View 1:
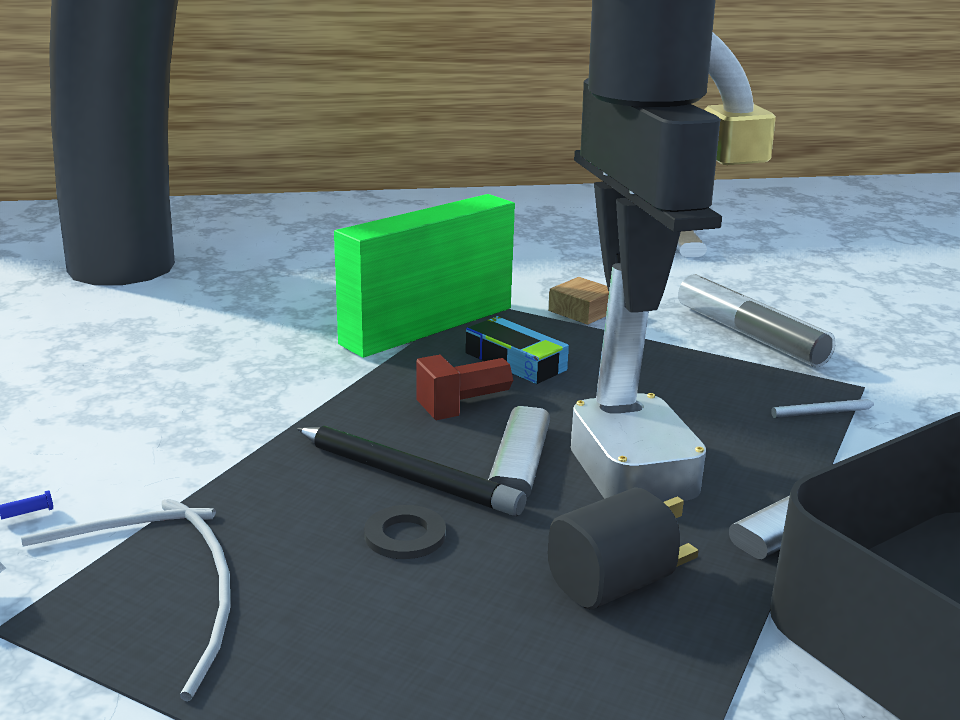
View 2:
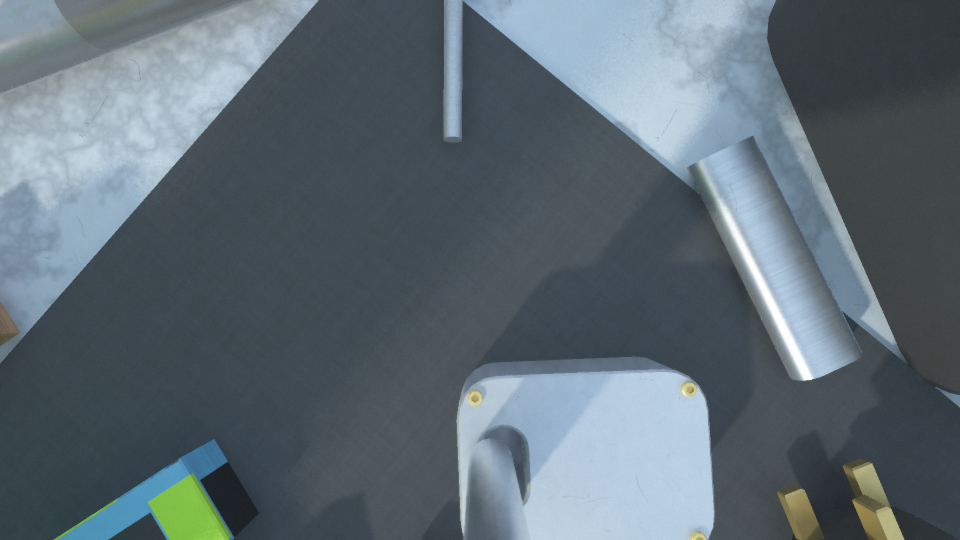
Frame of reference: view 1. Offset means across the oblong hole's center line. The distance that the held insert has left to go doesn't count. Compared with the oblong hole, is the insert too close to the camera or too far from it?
Too far
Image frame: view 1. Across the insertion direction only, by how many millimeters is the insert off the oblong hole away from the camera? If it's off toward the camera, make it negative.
+2.6 mm
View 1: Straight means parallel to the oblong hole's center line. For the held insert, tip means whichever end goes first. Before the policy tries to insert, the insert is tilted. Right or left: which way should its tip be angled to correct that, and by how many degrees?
Right, 2.2 degrees
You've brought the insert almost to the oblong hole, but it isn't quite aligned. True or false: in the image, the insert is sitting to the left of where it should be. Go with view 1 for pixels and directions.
True
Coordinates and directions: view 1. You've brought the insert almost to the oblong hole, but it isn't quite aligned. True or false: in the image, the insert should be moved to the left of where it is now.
False
